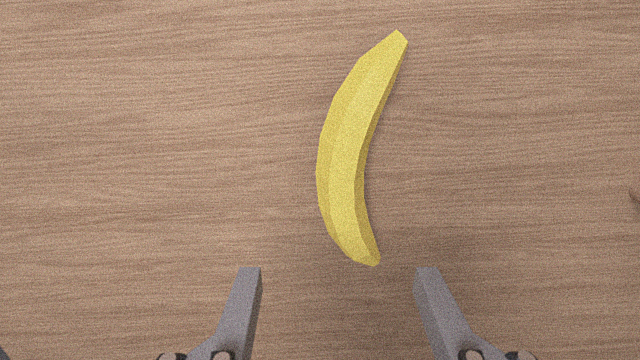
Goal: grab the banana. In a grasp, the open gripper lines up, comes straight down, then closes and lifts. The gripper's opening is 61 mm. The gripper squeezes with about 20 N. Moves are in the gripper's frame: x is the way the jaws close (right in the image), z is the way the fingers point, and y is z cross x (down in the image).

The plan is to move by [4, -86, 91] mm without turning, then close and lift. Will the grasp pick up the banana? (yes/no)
no
